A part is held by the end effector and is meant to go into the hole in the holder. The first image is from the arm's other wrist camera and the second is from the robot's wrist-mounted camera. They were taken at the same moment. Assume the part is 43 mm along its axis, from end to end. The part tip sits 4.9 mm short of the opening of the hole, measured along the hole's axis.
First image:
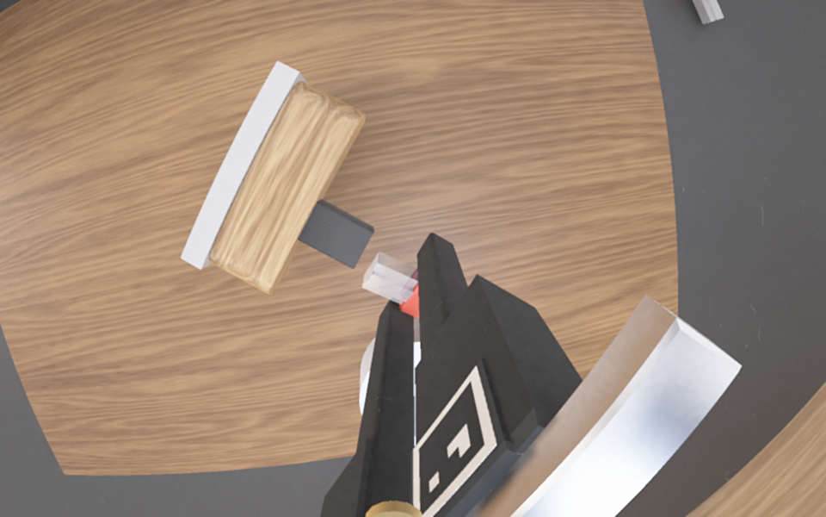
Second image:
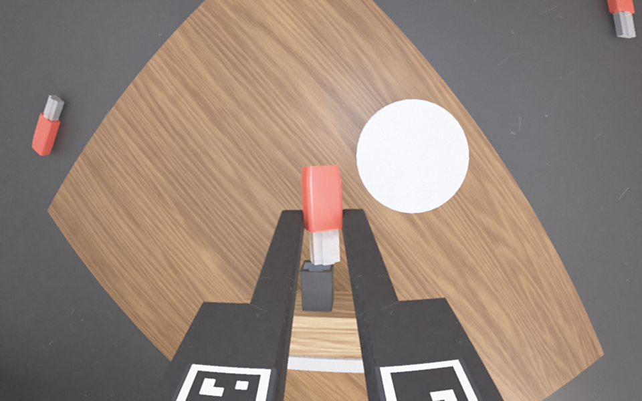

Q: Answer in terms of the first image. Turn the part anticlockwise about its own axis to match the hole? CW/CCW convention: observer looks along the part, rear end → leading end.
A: No

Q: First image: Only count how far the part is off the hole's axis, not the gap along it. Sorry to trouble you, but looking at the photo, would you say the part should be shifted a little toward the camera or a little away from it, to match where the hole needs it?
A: away

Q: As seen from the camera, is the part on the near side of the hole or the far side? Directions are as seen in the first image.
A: near

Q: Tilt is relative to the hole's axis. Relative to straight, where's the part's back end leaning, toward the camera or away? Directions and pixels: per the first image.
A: It's leaning away from the camera.

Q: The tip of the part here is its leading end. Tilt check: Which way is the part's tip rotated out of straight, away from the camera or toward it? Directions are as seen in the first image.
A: The tip is rotated 7° toward the camera.
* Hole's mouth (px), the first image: [364, 247]
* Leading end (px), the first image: [370, 269]
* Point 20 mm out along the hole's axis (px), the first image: [414, 274]
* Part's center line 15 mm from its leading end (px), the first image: [410, 286]
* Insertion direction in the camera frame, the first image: [-0.87, -0.47, -0.17]
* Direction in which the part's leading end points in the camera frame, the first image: [-0.87, -0.40, -0.29]
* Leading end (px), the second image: [325, 261]
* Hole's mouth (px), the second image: [317, 265]
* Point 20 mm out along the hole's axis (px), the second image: [315, 225]
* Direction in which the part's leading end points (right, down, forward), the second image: [0.05, 0.99, 0.10]
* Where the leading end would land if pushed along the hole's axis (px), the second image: [325, 271]
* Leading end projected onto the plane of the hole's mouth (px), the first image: [357, 262]

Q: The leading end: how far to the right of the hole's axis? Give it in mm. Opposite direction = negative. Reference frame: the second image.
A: 4

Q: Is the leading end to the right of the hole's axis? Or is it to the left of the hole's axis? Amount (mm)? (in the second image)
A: Right, 4 mm
